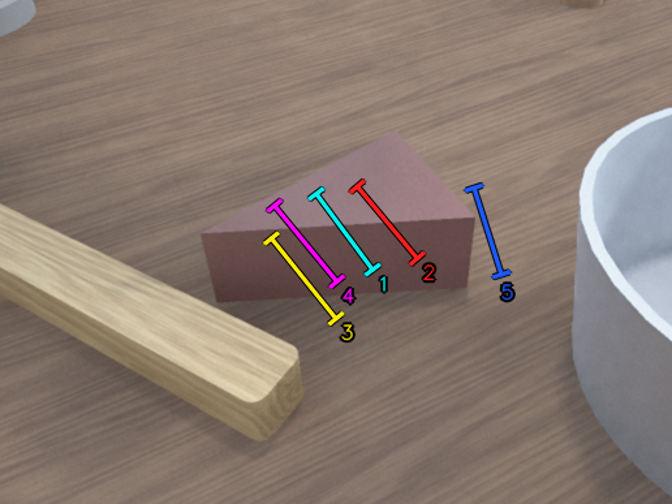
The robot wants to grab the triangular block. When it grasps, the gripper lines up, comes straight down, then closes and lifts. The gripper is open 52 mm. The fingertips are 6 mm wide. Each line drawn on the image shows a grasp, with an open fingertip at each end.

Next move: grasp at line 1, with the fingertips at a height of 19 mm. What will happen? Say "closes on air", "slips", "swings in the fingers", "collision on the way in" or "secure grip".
secure grip
